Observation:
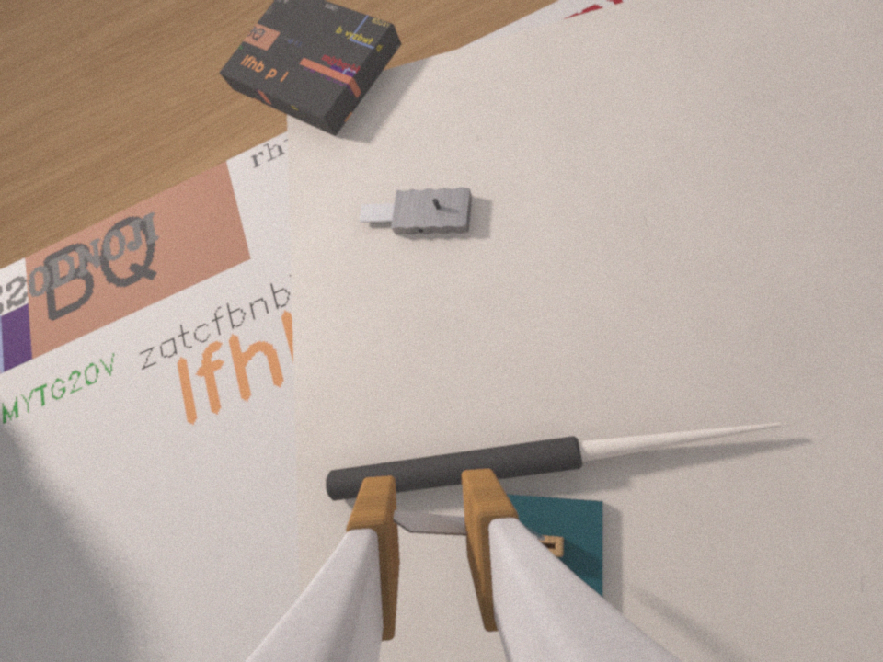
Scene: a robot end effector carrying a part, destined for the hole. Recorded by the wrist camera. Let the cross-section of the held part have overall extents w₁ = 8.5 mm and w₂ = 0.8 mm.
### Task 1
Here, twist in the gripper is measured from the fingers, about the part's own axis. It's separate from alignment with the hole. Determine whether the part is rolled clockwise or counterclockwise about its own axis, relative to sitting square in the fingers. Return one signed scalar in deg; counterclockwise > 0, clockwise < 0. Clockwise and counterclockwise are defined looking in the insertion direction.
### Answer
-33
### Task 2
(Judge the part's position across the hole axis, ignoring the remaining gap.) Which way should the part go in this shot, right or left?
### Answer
It should go right.
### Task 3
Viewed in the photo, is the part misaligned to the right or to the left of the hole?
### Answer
Left
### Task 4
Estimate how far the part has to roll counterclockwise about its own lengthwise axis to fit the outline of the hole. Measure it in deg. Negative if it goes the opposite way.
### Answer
22
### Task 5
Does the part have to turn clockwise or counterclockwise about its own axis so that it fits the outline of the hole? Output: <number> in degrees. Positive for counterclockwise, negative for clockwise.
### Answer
22
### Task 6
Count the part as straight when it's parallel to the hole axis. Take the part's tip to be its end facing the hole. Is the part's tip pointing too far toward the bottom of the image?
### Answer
Yes
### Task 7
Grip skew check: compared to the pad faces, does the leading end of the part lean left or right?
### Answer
Right
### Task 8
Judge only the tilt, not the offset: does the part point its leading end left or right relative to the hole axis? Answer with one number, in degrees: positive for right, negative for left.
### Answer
21
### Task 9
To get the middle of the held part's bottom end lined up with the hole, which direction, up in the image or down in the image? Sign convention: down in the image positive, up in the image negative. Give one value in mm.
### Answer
3.5
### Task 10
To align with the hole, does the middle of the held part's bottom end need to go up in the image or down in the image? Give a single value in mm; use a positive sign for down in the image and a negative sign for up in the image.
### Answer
3.5
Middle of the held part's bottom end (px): [530, 530]
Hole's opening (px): [537, 545]
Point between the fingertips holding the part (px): [431, 517]
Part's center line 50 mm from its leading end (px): [402, 521]
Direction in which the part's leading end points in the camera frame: [0.58, 0.29, 0.76]
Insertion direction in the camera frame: [0.24, 0.31, 0.92]
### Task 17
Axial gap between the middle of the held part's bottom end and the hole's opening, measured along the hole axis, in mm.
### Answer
Can't tell exactly from nearly end-on: roughly 8 to 25 mm. A look from the side would settle it.
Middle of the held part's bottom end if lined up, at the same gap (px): [534, 545]
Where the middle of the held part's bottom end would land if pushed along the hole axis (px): [534, 530]
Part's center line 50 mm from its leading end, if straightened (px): [500, 530]
